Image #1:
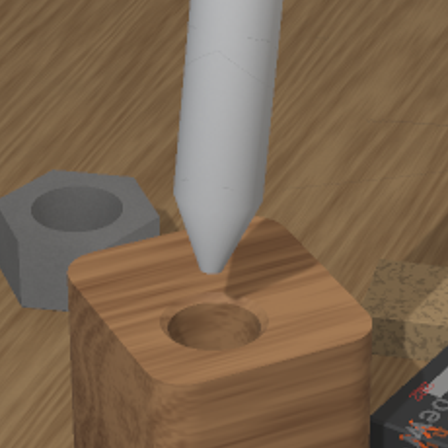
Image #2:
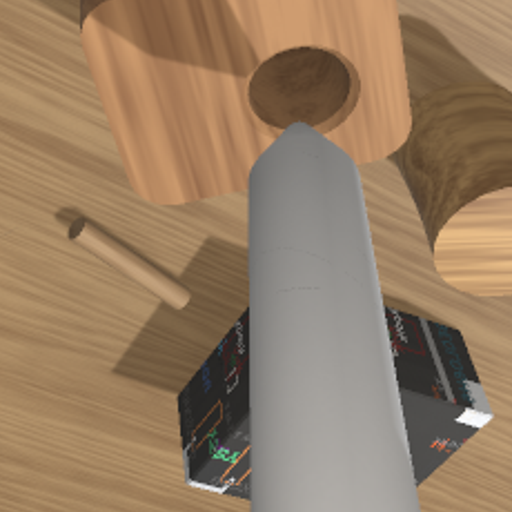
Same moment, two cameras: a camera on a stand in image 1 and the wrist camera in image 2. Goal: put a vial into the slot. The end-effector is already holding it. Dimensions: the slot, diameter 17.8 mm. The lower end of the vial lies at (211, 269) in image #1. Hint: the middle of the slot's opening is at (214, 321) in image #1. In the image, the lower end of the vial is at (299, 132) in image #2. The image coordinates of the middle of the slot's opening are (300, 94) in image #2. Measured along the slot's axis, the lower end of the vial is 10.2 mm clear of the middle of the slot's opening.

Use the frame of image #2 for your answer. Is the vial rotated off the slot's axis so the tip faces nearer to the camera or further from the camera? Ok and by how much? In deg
further, 9°

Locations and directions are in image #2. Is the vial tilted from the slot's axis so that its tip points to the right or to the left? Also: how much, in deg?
right, 5°

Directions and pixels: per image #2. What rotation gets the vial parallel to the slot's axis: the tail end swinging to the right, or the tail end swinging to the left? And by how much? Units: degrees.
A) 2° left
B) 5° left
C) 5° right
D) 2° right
C

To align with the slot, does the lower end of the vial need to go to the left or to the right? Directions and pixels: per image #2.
right

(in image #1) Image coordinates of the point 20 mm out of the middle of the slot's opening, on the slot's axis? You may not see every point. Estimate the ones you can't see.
(213, 230)

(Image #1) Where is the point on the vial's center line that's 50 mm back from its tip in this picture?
(235, 16)

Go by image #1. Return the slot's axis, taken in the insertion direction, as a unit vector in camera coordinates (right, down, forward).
[-0.04, 0.85, 0.53]

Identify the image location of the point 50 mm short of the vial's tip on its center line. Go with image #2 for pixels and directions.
(319, 349)

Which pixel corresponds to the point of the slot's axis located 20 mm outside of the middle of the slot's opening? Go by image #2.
(323, 170)

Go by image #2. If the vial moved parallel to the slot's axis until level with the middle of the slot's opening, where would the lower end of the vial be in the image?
(288, 95)

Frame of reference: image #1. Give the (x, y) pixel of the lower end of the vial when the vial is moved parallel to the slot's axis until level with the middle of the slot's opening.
(211, 315)

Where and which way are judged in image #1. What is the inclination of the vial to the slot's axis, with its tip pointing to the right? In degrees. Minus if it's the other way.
-5
